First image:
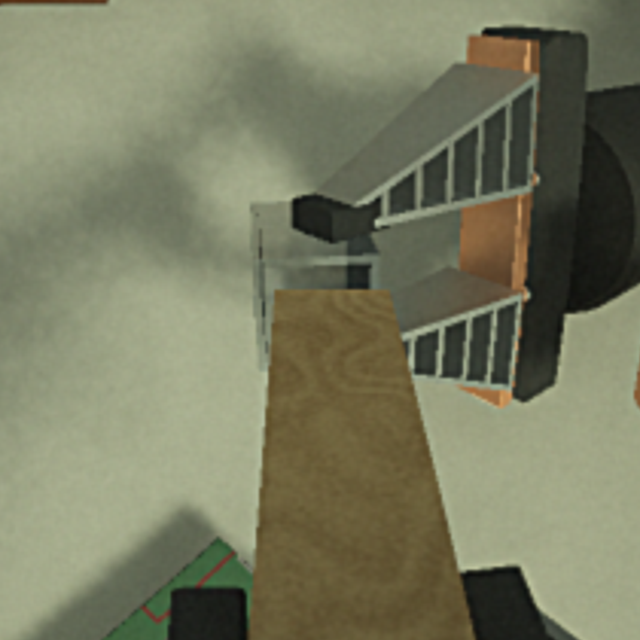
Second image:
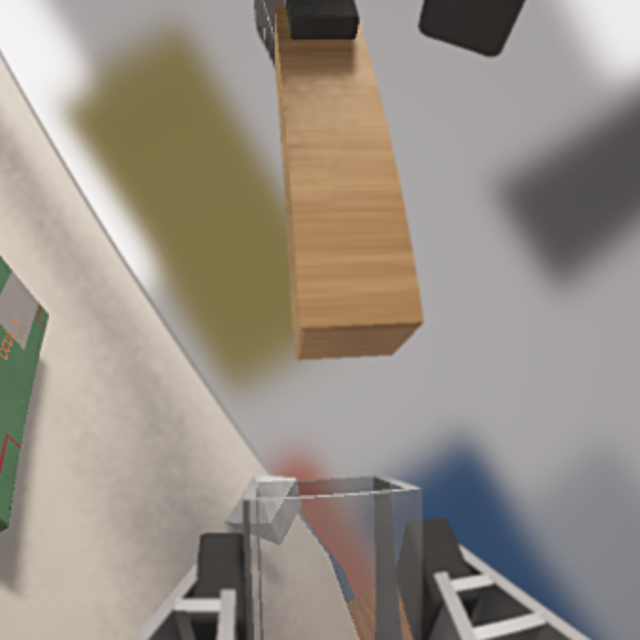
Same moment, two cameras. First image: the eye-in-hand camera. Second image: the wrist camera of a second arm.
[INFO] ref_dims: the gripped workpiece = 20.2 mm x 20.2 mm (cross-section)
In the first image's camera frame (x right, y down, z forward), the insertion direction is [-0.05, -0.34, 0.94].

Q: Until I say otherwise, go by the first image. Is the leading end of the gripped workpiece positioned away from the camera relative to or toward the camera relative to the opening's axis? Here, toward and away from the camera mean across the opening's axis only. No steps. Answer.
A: Toward
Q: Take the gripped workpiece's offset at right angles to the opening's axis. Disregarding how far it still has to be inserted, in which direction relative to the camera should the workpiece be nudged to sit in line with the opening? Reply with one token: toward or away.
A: away
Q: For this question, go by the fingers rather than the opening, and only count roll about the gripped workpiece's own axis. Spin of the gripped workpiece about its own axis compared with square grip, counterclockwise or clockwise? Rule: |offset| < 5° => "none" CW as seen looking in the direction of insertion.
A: none
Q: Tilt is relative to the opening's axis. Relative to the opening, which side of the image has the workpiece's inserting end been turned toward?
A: Right
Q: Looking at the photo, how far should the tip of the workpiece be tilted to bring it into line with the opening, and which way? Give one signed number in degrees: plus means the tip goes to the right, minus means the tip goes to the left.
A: -4°
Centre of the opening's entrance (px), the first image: (317, 314)
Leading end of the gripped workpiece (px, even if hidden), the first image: (330, 338)
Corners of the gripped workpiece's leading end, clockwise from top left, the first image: (278, 291), (384, 291), (379, 382), (279, 383)
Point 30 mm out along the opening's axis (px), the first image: (334, 384)
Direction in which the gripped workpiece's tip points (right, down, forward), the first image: [0.03, -0.35, 0.94]
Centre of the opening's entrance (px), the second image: (323, 486)
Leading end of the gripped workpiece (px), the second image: (354, 345)
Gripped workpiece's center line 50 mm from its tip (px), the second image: (327, 125)
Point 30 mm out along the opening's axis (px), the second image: (315, 316)
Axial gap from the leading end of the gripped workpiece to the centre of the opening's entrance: 24.5 mm
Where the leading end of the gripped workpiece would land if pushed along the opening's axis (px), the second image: (361, 484)
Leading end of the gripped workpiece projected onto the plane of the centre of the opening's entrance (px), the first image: (317, 286)
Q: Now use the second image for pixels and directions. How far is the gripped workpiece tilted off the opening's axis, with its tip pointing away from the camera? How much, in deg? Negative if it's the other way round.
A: -4
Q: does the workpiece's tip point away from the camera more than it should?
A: no
